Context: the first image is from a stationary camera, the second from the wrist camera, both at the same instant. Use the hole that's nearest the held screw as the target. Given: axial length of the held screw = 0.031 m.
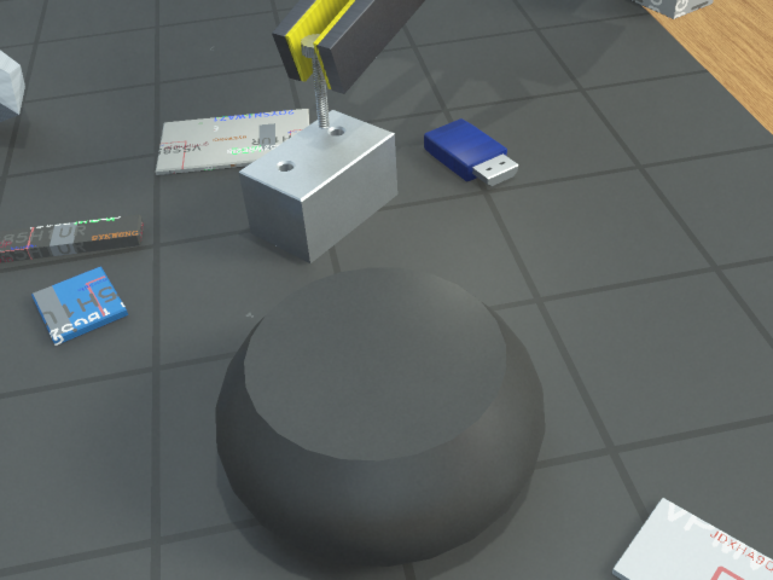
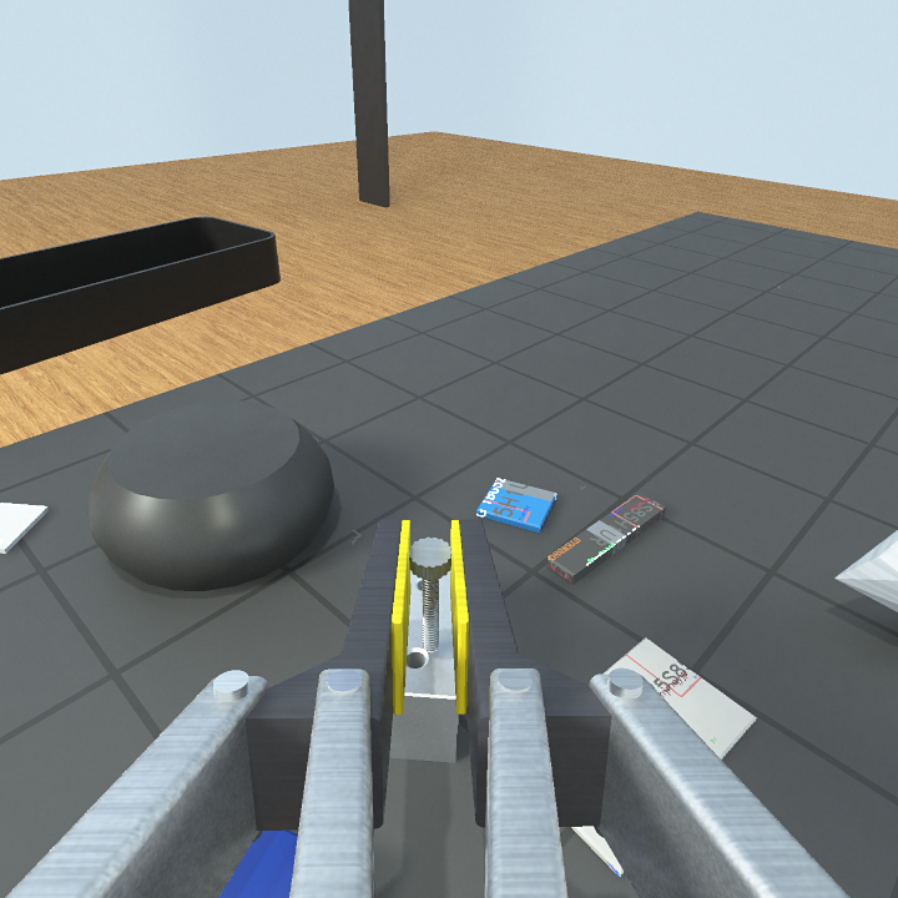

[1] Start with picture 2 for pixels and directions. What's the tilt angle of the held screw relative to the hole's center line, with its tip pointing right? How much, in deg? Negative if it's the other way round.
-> 0

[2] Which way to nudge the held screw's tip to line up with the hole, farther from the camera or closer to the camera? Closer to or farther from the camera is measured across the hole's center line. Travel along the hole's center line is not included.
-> Closer

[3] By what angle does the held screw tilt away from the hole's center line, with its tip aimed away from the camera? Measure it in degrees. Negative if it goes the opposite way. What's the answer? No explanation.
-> 1
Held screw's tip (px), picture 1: [324, 126]
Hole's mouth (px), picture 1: [336, 131]
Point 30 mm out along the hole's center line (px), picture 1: [328, 50]
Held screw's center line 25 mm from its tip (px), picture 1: [317, 58]
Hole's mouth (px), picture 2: [415, 658]
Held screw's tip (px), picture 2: [430, 646]
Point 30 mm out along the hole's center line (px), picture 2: [414, 567]
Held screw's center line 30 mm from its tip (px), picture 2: [430, 556]
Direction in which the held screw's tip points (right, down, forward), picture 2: [-0.01, 0.83, 0.56]
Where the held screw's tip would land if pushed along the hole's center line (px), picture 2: [430, 651]
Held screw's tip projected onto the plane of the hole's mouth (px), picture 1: [324, 131]

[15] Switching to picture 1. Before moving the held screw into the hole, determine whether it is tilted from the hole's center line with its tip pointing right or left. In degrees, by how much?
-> Left, 1°
